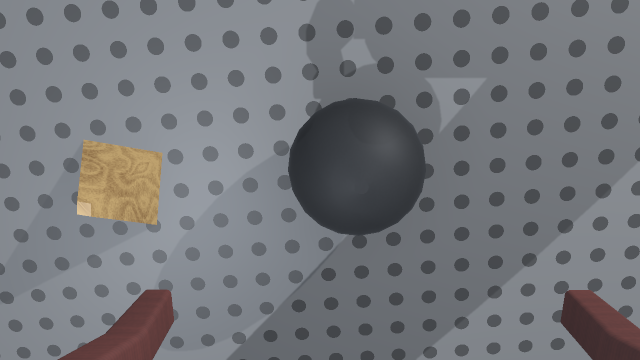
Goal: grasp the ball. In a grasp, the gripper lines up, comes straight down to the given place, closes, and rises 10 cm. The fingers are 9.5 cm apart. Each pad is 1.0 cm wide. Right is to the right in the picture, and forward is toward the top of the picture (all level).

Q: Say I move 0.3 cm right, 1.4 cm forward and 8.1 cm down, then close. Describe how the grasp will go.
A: It's held firmly, and lifts cleanly.
